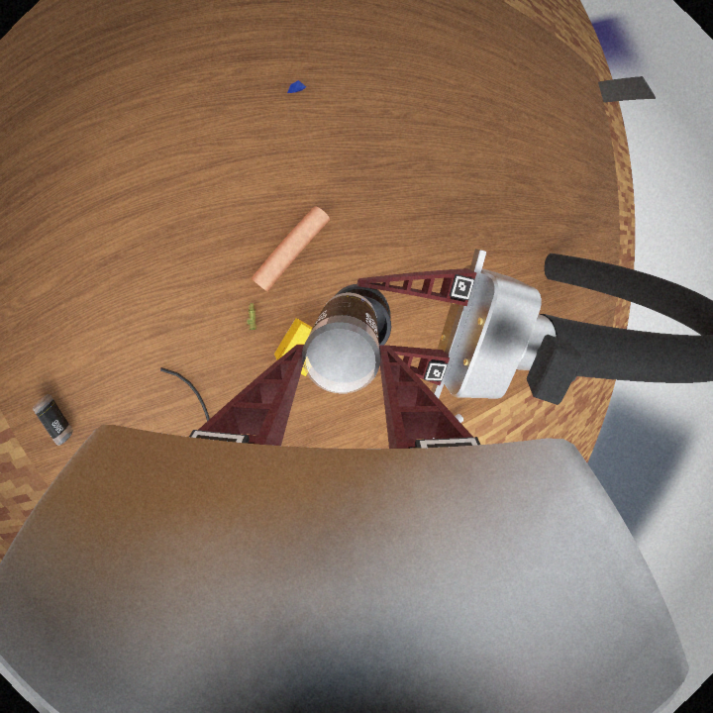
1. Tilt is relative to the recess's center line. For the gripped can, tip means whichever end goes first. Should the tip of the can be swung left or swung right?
It should be swung left.

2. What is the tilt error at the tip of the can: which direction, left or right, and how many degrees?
Right, 1.6°

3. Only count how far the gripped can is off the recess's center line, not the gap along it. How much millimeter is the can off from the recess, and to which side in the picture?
6.6 mm to the left

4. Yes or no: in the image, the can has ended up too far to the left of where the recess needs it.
Yes

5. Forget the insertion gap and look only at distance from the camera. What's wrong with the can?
Too close to the camera.

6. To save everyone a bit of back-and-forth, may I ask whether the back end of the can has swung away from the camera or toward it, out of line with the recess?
Toward

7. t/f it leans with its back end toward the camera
true

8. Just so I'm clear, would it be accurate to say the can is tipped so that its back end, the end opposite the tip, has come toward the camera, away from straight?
Yes
